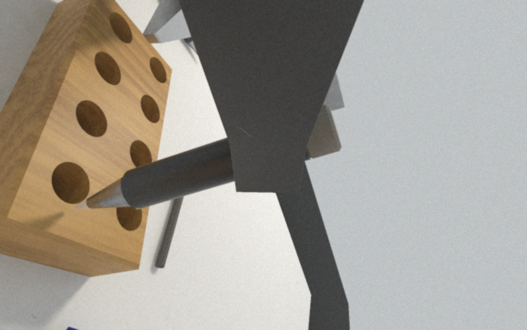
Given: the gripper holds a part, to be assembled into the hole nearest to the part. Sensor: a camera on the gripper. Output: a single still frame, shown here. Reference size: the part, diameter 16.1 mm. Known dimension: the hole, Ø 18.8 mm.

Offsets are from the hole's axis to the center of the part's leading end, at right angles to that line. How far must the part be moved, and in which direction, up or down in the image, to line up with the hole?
10.7 mm up
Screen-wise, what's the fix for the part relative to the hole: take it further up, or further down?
Take it further up on the screen.
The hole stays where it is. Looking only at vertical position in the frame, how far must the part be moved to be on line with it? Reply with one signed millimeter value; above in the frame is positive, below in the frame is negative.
+10.7 mm
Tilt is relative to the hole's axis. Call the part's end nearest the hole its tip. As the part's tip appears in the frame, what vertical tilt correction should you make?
Tip tilted up
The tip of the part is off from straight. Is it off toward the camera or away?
toward
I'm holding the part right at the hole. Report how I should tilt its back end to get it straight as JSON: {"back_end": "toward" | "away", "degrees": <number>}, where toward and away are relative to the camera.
{"back_end": "toward", "degrees": 2}
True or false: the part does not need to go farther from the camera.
False
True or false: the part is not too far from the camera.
True
